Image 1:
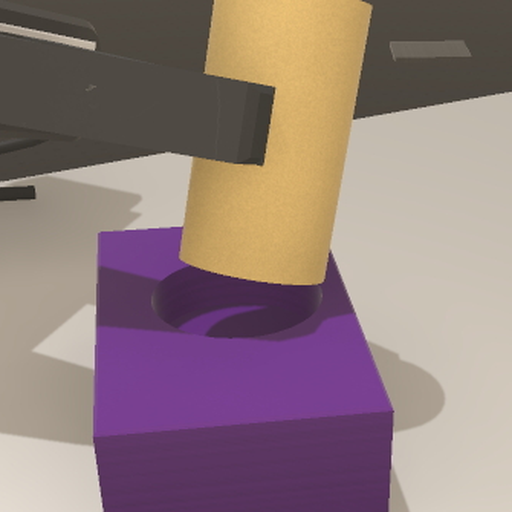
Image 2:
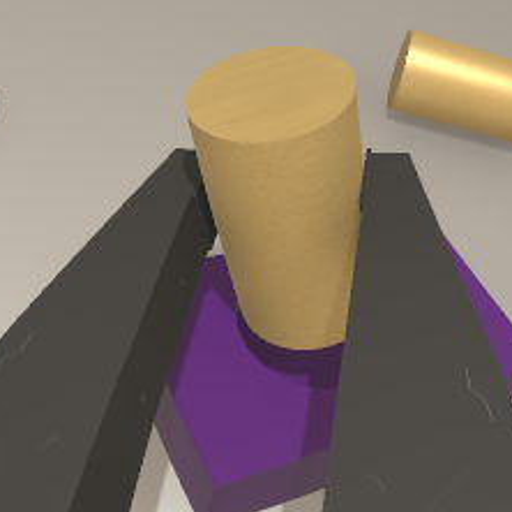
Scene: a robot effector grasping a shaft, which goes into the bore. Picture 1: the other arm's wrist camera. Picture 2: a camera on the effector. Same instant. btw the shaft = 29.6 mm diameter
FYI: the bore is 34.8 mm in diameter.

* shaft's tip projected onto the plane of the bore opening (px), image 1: (252, 291)
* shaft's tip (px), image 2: (309, 294)
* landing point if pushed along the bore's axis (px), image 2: (304, 308)
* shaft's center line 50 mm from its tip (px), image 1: (292, 6)
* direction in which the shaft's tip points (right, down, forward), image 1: [-0.17, 0.95, 0.28]
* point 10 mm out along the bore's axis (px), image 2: (326, 292)
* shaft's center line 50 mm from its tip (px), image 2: (271, 101)
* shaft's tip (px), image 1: (252, 267)
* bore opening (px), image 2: (315, 319)

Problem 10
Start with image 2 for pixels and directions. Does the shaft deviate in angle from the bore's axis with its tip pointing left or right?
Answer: right

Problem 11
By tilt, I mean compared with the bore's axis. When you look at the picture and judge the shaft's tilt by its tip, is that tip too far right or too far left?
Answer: The tip is too far right.

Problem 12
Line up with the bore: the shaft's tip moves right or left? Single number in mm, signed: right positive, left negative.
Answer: 3.2

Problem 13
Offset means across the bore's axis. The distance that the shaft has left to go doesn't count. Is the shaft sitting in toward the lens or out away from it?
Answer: out

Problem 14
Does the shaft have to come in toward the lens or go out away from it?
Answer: in
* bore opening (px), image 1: (236, 295)
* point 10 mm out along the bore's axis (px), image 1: (234, 250)
